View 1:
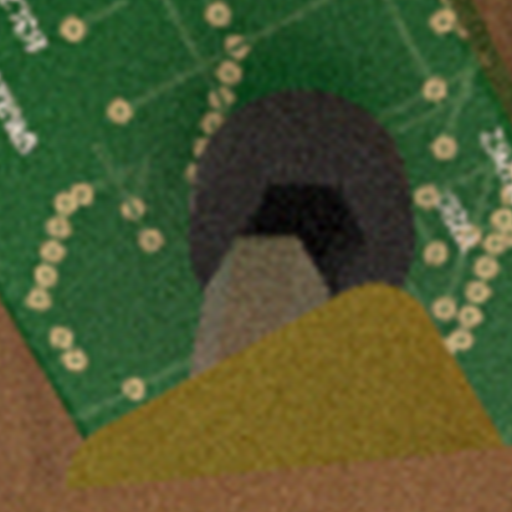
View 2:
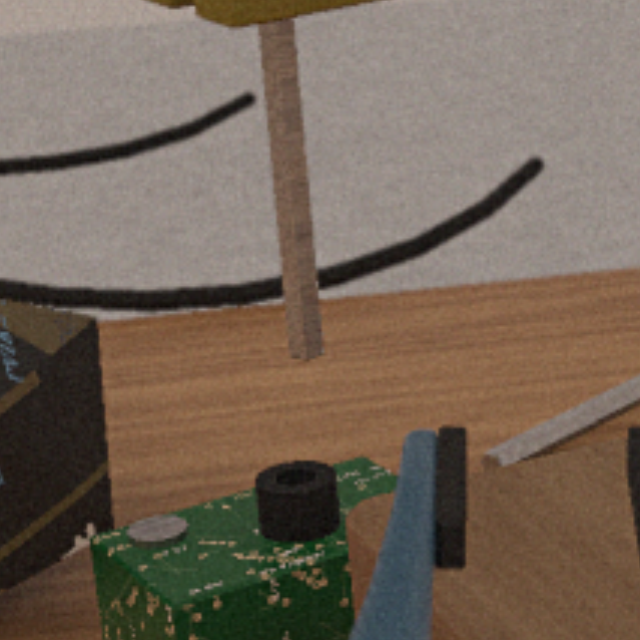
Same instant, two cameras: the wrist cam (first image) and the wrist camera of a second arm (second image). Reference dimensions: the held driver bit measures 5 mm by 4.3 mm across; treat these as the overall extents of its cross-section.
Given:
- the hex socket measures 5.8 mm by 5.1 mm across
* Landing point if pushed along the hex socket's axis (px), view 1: [266, 178]
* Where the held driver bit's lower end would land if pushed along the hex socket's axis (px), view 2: [317, 469]
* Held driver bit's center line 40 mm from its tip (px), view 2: [278, 44]

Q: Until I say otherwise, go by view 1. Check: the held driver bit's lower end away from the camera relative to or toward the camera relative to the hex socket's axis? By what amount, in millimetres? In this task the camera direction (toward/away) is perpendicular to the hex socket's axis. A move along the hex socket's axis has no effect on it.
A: Toward, 2.9 mm

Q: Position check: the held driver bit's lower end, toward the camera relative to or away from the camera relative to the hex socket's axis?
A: Toward
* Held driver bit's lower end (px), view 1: [267, 287]
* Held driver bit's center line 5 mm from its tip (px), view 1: [261, 326]
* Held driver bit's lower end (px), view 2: [307, 355]
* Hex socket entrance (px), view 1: [301, 238]
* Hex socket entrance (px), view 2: [295, 476]
